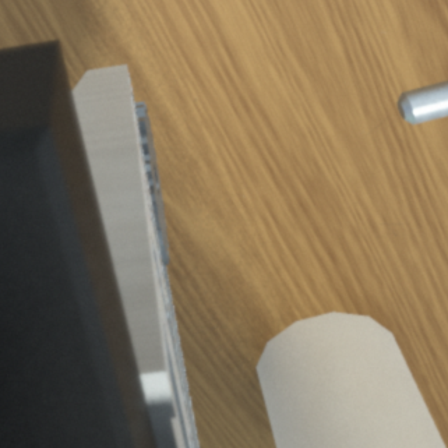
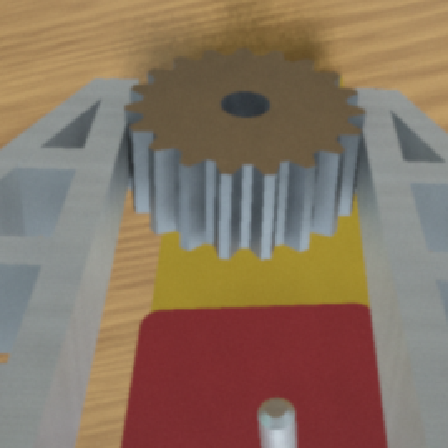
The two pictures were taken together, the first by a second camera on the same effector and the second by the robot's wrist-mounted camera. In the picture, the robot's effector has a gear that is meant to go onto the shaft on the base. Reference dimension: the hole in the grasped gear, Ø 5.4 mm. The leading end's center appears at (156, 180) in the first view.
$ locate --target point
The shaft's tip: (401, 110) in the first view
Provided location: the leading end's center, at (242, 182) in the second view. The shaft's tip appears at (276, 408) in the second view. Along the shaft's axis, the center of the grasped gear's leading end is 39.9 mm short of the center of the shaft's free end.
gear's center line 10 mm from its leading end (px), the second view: (245, 107)
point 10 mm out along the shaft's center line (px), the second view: (272, 360)
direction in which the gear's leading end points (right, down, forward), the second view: [-0.03, 0.86, 0.51]

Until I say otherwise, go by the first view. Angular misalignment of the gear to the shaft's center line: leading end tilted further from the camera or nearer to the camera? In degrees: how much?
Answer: 2° further

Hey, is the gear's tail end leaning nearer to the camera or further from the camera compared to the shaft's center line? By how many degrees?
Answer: 2° nearer

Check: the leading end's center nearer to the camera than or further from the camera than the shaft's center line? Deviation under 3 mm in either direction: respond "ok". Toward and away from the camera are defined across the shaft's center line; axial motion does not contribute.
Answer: ok
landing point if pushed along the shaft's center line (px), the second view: (262, 406)
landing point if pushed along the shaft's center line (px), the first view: (400, 117)
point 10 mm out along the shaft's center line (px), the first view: (337, 126)

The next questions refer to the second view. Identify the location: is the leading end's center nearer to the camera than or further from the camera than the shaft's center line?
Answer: further
